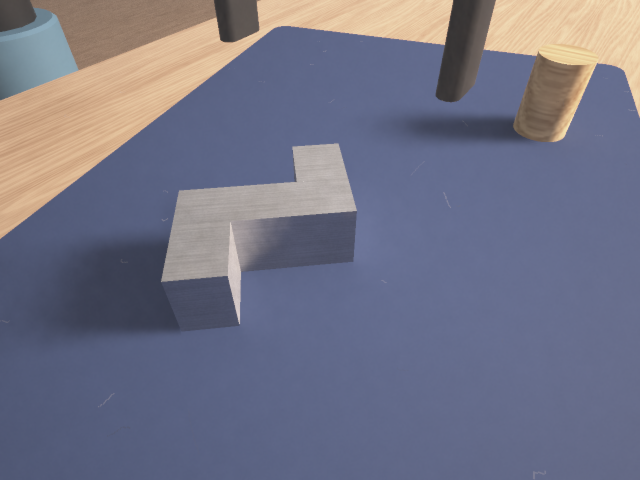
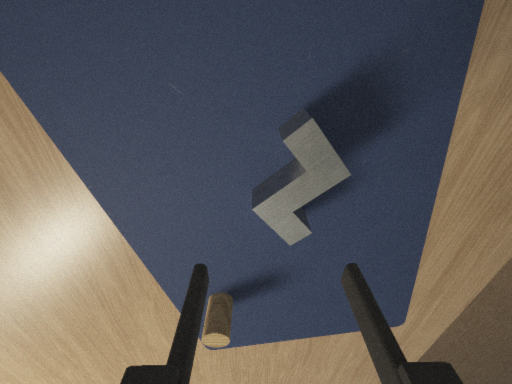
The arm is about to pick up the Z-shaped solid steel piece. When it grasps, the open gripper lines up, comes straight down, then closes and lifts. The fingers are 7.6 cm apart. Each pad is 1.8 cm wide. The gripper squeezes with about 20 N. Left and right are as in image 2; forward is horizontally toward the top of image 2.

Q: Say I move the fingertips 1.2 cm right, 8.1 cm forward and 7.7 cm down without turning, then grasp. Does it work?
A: No

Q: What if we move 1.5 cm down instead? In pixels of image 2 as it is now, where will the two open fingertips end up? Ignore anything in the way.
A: (212, 253) and (333, 253)

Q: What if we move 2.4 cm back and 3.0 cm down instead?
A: (219, 260) and (321, 260)

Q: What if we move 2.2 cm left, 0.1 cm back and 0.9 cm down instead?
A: (175, 262) and (301, 261)

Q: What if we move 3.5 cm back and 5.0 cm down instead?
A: (223, 250) and (312, 250)
